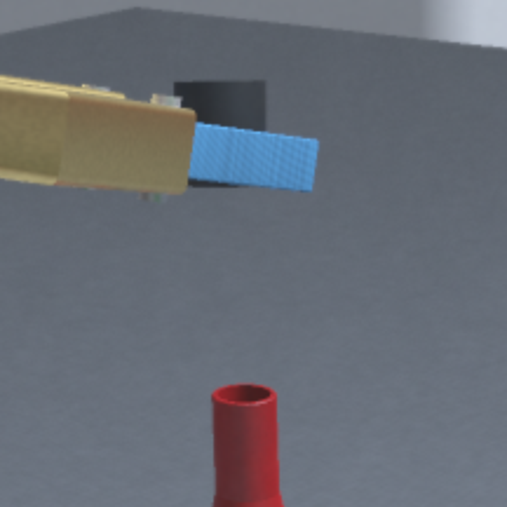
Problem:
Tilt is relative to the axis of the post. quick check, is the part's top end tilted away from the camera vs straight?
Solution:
yes

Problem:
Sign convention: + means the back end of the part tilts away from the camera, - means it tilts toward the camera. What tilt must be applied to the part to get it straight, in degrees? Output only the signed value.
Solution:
-11

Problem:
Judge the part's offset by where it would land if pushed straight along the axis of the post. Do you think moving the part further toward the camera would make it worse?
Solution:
Yes

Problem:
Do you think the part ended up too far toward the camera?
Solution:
Yes

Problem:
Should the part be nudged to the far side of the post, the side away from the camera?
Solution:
Yes

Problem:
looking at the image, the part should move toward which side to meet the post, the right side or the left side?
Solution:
the right side

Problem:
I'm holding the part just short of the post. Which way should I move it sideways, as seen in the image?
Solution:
Right.
